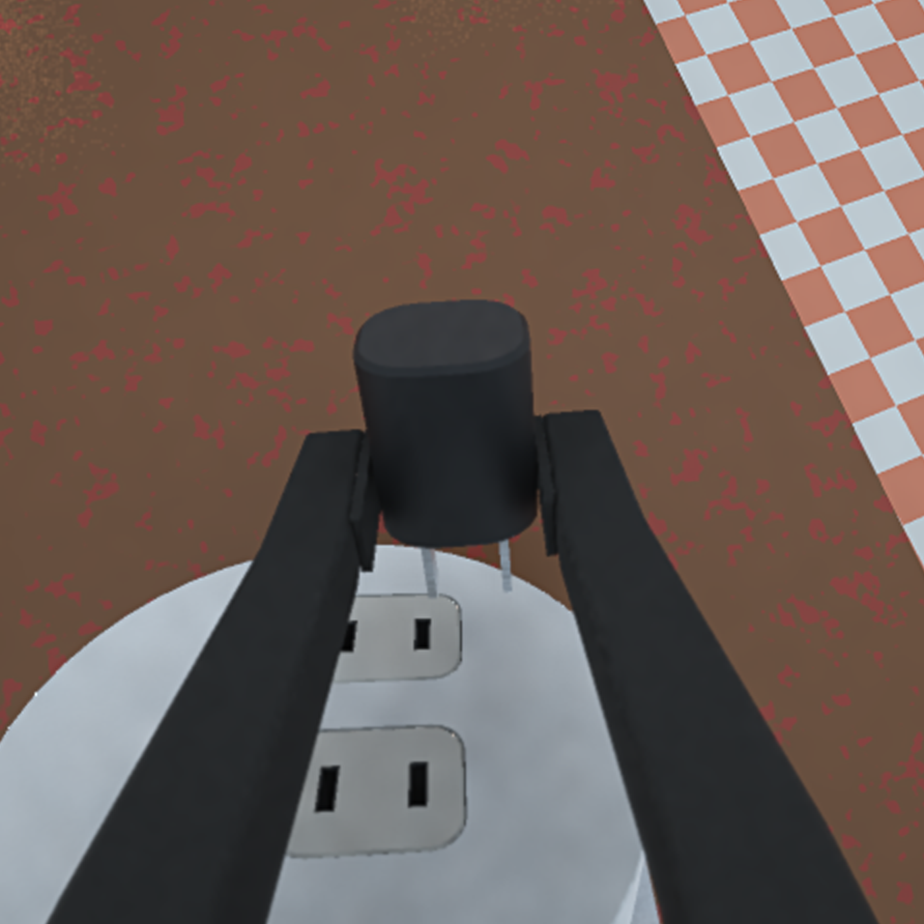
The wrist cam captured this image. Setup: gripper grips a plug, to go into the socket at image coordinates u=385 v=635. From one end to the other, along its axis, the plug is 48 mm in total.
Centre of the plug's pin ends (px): [470, 584]
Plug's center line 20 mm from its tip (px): [459, 490]
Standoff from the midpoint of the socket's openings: 7 mm
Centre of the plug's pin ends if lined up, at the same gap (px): [382, 603]
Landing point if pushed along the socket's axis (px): [470, 614]
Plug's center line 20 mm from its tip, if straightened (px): [470, 488]

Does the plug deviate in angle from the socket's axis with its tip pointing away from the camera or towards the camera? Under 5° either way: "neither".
neither

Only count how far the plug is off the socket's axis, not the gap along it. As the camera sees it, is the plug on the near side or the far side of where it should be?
the far side

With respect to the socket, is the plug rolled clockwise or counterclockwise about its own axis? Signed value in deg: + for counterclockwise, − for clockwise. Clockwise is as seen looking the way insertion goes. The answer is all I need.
-1.0

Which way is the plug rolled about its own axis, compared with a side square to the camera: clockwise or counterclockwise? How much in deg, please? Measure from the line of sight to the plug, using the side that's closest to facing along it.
3.7° clockwise
